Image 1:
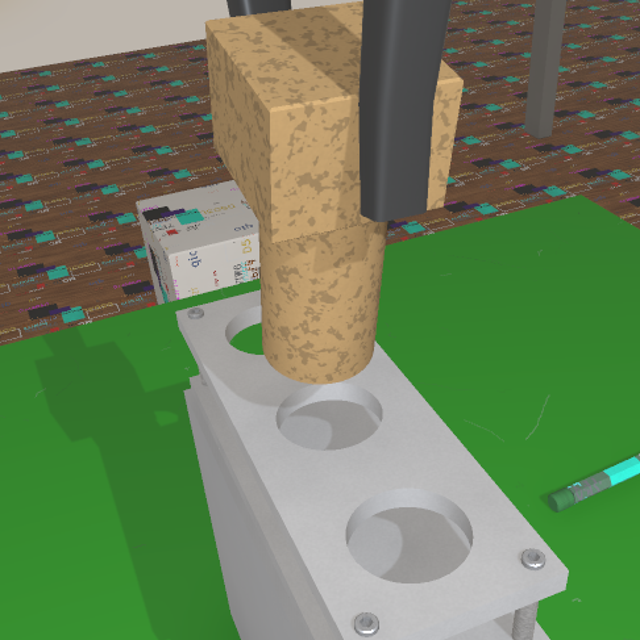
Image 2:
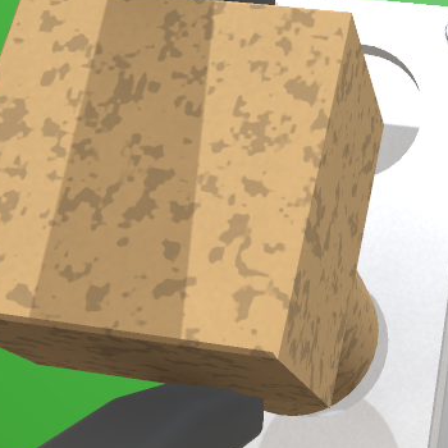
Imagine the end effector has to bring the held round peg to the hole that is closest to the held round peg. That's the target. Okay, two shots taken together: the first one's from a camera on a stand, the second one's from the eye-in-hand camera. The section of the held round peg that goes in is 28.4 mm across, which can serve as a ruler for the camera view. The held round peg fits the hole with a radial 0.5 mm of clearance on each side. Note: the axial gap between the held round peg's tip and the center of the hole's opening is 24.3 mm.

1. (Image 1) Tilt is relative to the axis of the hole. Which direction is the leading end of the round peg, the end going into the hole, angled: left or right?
left

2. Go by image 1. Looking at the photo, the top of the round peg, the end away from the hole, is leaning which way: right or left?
right

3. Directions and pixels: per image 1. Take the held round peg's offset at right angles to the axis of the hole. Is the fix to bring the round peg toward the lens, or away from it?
Away from the lens, 1.2 mm.

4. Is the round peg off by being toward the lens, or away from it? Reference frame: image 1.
Toward the lens, 1.2 mm.

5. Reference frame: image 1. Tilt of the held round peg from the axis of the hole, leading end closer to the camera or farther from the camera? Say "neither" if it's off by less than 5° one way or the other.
Farther
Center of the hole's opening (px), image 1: [329, 414]
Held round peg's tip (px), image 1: [318, 344]
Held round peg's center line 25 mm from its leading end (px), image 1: [321, 265]
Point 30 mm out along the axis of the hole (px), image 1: [322, 322]
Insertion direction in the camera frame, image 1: [0.05, 0.79, 0.62]
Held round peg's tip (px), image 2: [297, 333]
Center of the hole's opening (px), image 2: [315, 341]
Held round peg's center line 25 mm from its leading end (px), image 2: [262, 293]
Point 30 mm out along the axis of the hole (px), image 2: [279, 333]
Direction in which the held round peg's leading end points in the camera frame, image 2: [0.09, 0.37, 0.92]
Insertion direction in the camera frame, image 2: [0.09, 0.19, 0.98]
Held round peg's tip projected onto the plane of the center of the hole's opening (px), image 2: [324, 340]
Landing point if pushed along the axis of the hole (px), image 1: [324, 417]
